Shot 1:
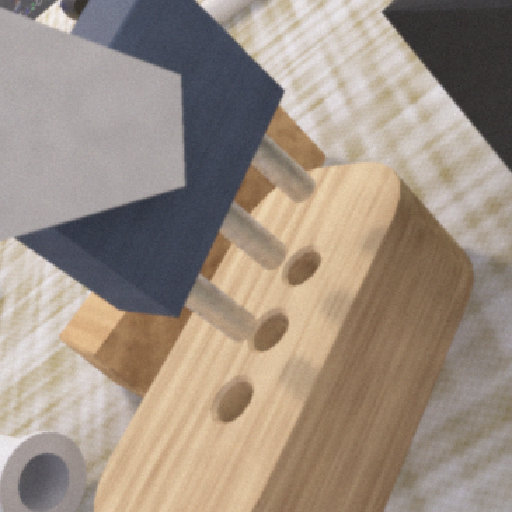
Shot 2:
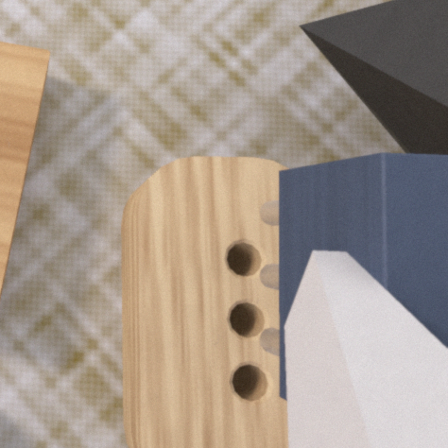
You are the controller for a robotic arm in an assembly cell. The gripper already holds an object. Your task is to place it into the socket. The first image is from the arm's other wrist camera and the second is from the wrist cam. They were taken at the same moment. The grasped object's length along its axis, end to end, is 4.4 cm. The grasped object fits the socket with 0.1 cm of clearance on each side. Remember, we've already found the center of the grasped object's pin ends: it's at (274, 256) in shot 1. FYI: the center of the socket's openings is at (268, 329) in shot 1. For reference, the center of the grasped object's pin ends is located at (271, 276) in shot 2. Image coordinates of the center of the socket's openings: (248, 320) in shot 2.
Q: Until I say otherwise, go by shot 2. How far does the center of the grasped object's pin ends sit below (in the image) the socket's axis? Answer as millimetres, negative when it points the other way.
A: -8.4

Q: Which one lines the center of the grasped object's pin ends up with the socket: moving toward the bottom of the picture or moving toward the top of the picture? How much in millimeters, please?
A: Down, 8.4 mm
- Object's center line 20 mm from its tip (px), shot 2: (329, 285)

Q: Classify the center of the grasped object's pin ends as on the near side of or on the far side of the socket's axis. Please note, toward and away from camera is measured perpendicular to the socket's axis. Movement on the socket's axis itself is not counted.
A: Far side
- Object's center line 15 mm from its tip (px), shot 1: (211, 203)
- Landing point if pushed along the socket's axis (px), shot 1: (302, 283)
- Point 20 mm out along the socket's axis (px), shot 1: (182, 251)

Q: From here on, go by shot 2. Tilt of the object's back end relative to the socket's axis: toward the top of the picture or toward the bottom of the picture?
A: Down

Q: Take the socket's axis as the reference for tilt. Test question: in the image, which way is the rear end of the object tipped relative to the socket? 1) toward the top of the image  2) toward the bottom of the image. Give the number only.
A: 2
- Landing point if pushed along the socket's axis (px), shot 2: (258, 277)
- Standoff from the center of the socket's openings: 7.0 mm

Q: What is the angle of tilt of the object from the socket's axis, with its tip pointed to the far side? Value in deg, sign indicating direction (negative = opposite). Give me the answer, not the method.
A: -4

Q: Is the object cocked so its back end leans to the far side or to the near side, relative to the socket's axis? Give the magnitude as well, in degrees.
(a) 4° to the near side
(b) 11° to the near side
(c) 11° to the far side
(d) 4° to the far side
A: d

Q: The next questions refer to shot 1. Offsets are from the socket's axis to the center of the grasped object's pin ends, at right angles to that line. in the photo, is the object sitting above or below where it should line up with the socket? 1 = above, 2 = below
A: 1
